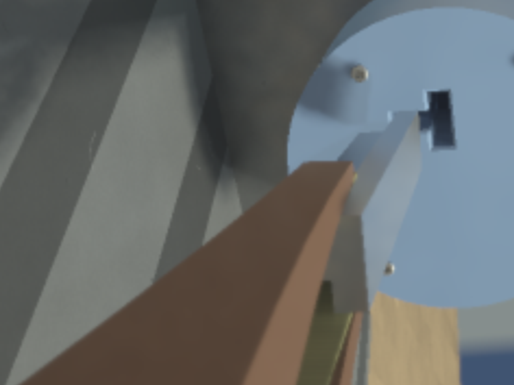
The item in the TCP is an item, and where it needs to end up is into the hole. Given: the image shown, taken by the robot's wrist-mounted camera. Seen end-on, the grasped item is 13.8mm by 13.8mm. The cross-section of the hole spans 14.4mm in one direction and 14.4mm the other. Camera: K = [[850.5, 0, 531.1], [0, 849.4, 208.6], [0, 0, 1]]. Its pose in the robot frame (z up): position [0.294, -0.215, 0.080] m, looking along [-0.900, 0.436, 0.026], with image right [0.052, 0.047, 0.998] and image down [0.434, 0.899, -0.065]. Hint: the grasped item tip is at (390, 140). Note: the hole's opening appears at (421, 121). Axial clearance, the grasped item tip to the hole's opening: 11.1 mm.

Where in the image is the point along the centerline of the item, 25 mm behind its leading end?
(375, 164)
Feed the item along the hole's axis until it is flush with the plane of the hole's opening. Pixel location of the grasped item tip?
(394, 124)
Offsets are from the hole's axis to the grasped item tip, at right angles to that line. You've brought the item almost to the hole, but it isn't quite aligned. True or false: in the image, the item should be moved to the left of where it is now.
False
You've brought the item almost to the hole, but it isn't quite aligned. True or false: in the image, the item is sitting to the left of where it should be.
True
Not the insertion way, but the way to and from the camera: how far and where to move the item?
2.4 mm closer to the camera
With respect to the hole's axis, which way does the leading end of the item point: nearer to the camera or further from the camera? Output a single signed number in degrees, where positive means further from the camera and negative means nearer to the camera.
9
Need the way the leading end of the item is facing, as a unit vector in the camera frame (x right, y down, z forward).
[-0.04, -0.27, 0.96]
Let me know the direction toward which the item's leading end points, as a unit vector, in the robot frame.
[-0.99, 0.17, 0.00]
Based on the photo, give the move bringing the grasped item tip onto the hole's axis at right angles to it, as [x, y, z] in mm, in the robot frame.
[0.0, -0.3, 6.5]
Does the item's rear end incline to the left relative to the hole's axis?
Yes
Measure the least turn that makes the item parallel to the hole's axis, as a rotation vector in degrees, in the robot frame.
[0, 0, 10]
